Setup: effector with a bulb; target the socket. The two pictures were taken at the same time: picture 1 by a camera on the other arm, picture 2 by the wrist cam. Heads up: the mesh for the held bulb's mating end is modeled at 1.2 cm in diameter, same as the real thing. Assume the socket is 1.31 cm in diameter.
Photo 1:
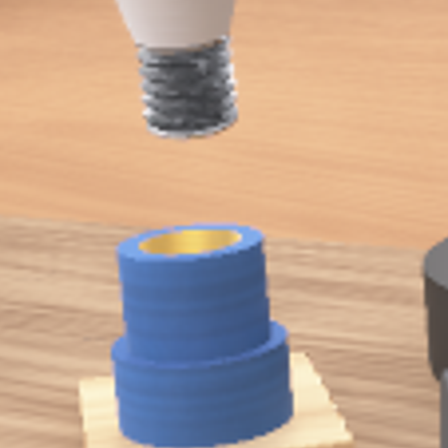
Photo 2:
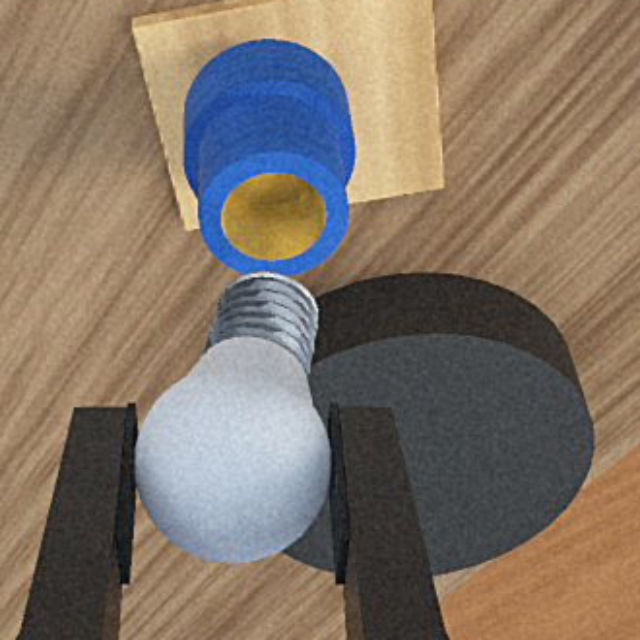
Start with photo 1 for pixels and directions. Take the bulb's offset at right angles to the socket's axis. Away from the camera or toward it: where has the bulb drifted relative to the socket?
Toward it
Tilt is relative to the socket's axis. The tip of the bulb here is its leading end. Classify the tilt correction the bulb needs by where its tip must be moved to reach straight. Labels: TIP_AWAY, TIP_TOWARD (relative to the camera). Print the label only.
TIP_TOWARD
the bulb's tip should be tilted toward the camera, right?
yes
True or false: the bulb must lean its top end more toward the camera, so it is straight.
False
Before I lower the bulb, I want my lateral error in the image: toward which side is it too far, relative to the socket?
The right.
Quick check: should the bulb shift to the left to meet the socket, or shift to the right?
It should shift to the left.
